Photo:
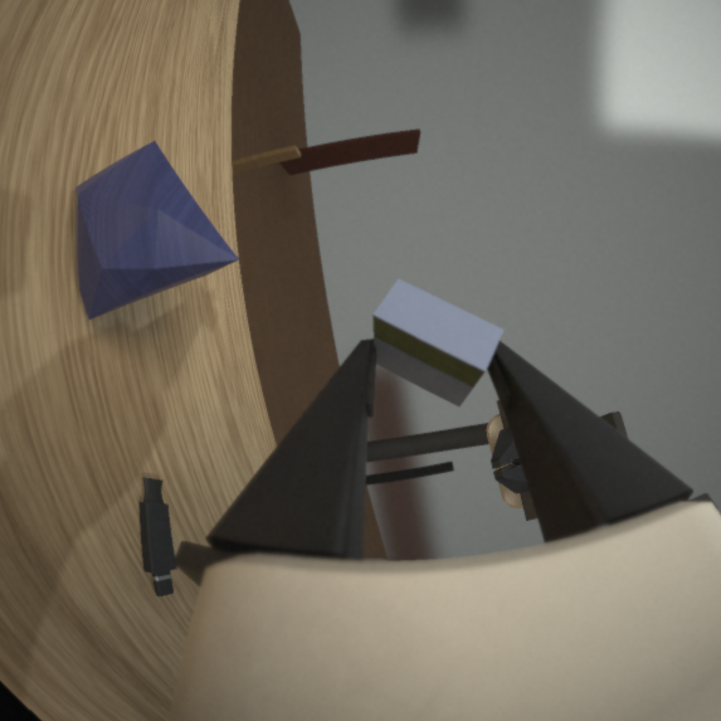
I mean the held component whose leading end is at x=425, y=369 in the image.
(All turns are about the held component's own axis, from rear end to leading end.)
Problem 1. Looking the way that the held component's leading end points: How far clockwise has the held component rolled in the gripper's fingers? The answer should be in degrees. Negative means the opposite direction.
30.4

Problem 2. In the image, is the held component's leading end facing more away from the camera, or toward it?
Away

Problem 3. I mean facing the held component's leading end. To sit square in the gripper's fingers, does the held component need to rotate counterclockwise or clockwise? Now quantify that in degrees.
Clockwise, 30.4 degrees

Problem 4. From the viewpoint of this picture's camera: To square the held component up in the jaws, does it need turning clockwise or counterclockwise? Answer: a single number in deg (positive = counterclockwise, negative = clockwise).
30.4

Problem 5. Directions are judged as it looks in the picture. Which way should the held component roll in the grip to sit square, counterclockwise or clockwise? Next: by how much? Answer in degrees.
Counterclockwise, 30.4 degrees
